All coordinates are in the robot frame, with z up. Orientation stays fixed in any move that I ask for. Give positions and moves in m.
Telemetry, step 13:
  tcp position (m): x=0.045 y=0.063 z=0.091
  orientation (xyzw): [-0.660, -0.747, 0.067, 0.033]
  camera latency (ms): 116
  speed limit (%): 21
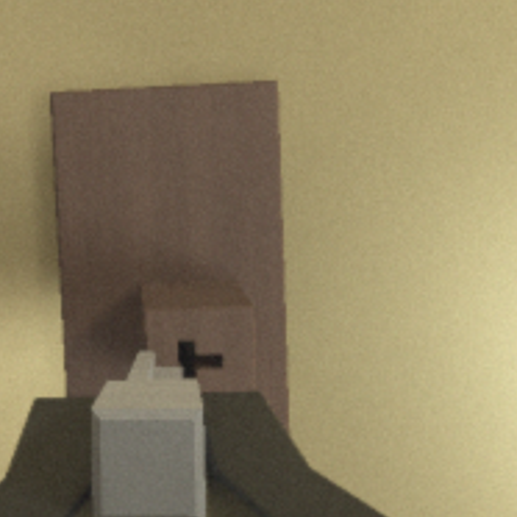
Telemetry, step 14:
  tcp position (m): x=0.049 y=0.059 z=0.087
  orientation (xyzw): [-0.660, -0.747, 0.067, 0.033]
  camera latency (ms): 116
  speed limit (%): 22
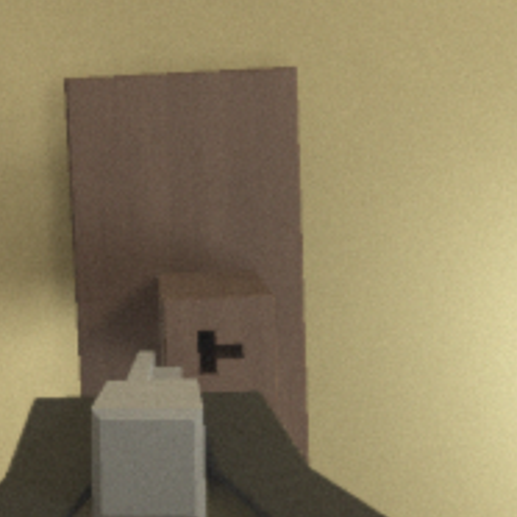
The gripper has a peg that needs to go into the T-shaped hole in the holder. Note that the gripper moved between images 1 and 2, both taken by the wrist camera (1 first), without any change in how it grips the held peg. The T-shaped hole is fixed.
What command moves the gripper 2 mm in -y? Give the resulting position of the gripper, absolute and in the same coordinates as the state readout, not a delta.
x=0.049 y=0.057 z=0.087
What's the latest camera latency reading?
116 ms
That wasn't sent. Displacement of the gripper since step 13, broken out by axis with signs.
x=0.004 y=-0.004 z=-0.004
